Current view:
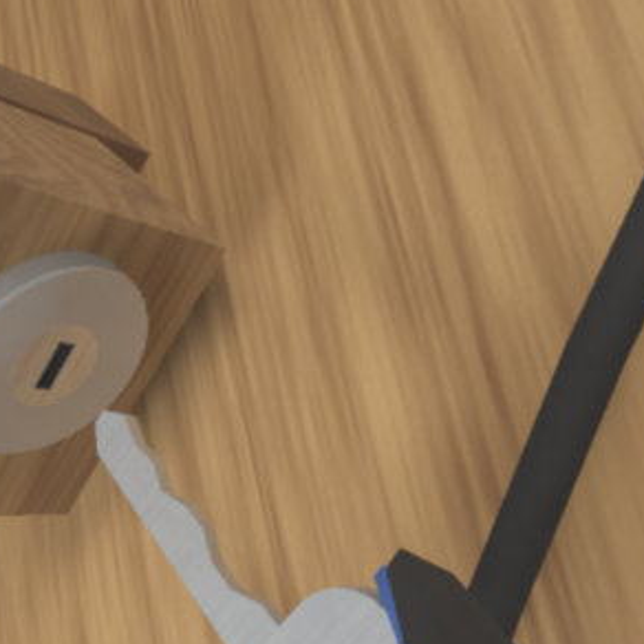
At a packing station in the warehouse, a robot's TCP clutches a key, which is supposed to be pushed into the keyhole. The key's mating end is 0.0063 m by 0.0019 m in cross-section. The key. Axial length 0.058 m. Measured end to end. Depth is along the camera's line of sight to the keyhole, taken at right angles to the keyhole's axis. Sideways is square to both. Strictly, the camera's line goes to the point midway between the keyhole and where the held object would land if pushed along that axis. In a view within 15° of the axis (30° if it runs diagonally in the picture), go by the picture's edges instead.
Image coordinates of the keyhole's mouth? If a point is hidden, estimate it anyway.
(54,366)
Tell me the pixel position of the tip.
(105,416)
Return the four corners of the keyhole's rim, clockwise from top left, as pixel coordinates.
(59,341), (75,344), (49,389), (33,388)
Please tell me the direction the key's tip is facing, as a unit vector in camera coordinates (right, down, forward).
[-0.51, -0.63, 0.58]
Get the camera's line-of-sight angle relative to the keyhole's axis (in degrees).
50
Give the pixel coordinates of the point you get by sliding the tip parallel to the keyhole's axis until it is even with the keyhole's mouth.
(63,367)
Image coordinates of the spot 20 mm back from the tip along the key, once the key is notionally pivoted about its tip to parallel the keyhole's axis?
(206,537)
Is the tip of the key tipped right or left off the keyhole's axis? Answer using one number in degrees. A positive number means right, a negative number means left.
4
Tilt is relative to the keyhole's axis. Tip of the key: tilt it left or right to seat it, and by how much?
Left by 4°
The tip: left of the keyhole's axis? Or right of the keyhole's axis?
Right
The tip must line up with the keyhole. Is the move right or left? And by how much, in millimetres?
1 mm left
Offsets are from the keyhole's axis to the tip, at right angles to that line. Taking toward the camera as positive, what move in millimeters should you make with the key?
1 mm
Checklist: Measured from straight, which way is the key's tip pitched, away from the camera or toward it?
The tip is pitched 3° toward the camera.
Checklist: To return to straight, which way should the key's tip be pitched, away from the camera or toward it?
The tip should be pitched 3° away from the camera.
